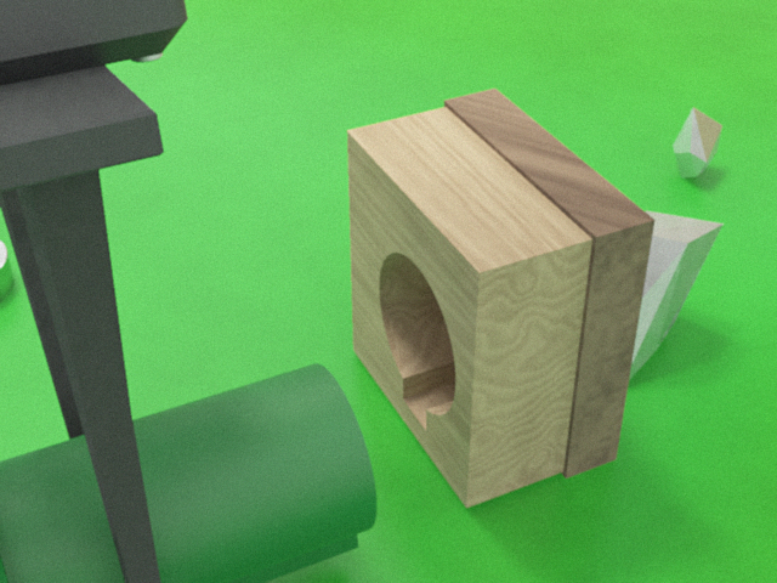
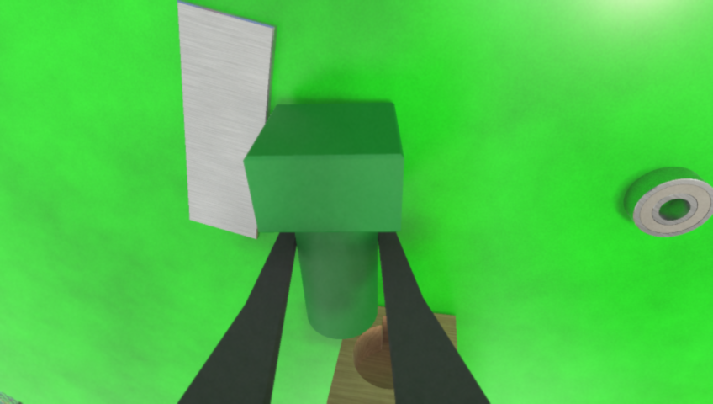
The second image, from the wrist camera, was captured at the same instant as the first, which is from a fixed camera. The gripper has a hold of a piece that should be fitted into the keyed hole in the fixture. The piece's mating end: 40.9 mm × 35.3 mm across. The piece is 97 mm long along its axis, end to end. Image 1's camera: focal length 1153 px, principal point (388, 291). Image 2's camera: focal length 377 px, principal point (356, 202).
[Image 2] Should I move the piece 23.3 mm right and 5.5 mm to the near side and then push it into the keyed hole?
Not yet. Turn the piece 9 degrees clockwise, as seen from its tail end. Then make that move, and guide it straight in.
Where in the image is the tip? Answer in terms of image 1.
(339, 446)
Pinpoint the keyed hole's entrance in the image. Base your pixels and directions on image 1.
(415, 334)
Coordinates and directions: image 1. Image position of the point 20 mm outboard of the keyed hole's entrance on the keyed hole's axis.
(334, 359)
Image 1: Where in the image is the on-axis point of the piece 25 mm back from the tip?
(222, 486)
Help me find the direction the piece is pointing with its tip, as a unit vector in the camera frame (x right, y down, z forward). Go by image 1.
[0.90, -0.26, 0.35]
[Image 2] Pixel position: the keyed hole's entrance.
(388, 354)
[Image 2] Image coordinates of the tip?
(342, 309)
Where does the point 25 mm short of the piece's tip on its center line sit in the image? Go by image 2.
(339, 272)
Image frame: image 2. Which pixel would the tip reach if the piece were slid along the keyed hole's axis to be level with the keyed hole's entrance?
(344, 345)
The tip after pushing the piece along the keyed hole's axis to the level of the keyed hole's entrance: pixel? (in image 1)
(466, 403)
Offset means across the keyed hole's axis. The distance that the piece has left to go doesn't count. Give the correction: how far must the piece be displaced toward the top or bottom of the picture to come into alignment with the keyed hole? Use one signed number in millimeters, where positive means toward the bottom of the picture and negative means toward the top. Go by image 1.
-17.8 mm
